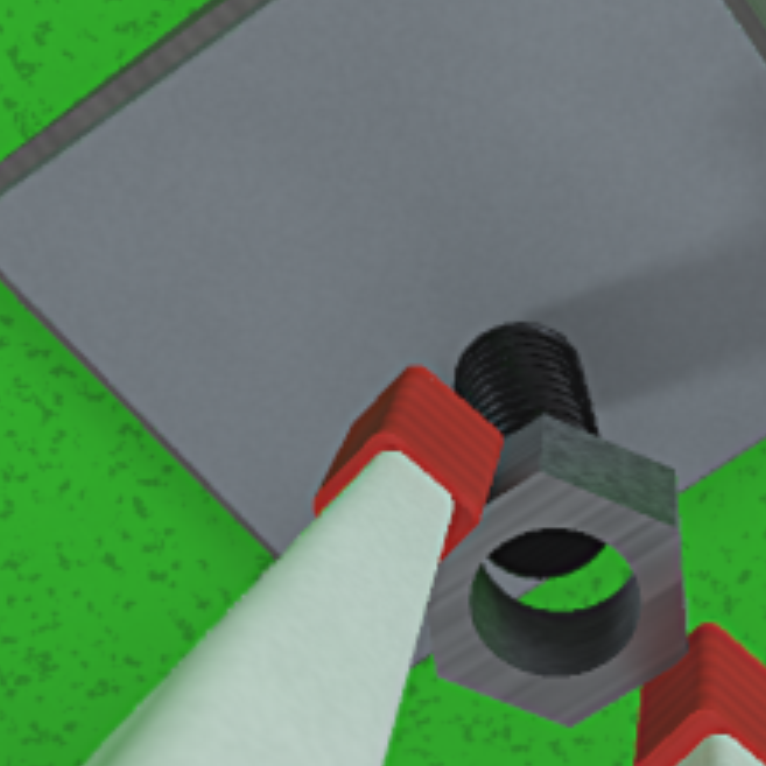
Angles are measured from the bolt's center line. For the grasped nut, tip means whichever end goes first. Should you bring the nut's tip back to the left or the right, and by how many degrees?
The left, 7°
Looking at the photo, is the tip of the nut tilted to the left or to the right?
To the right.
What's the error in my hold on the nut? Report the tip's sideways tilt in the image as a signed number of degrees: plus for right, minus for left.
7°
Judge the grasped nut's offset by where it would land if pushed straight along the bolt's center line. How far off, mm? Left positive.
-1 mm
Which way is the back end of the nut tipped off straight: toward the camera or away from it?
The back end is tipped toward the camera.
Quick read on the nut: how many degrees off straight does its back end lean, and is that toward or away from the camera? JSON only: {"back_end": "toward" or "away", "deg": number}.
{"back_end": "toward", "deg": 6}
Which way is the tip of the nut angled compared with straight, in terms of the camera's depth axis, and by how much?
Away from the camera, 6°
